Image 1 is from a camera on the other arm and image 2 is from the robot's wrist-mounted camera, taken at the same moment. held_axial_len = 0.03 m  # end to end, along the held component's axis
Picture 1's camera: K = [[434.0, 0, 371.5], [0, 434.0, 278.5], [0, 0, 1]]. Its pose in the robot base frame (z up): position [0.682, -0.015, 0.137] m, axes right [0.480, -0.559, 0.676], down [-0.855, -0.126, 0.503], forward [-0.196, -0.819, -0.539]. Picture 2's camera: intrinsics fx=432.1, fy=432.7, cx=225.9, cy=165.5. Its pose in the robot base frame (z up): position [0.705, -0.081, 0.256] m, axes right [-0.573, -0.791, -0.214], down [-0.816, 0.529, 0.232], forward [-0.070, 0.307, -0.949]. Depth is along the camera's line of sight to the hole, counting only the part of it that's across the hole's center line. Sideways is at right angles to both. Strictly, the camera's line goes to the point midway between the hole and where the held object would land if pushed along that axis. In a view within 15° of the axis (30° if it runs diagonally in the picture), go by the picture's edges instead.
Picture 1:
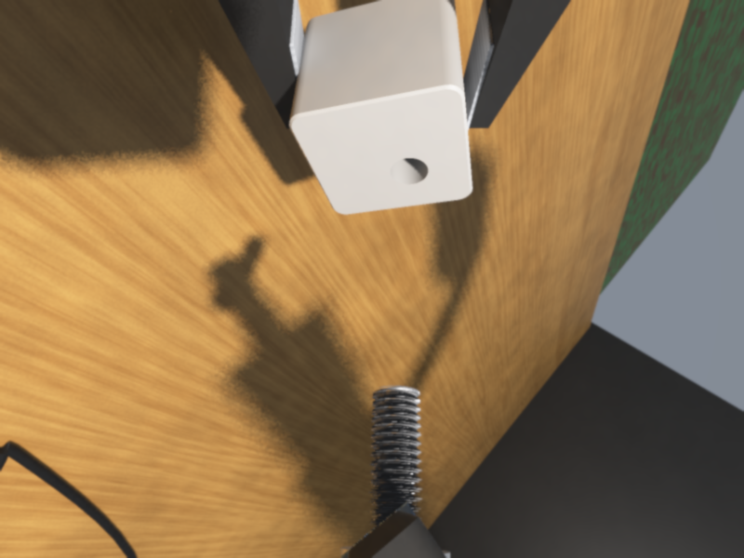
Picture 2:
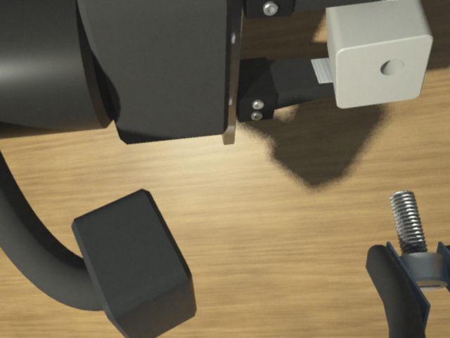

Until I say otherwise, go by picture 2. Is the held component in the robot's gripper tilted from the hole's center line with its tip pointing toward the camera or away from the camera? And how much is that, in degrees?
0°
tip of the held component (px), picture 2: (401, 195)
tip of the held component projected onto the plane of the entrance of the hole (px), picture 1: (397, 152)
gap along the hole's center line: 53.5 mm
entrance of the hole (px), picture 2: (392, 67)
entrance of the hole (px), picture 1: (409, 171)
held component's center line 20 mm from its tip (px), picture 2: (414, 253)
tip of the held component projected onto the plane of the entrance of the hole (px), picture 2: (373, 72)
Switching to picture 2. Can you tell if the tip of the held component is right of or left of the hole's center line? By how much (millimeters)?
6.9 mm left
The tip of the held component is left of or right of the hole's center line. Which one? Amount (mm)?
6.9 mm left
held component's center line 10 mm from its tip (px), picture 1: (395, 456)
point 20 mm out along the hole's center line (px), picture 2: (402, 108)
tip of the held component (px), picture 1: (396, 391)
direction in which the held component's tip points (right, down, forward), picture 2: [0.00, -0.86, 0.50]
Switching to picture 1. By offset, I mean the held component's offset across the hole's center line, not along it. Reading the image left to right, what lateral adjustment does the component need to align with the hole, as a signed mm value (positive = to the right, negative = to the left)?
+2.6 mm
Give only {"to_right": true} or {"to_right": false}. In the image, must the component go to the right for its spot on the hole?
{"to_right": true}
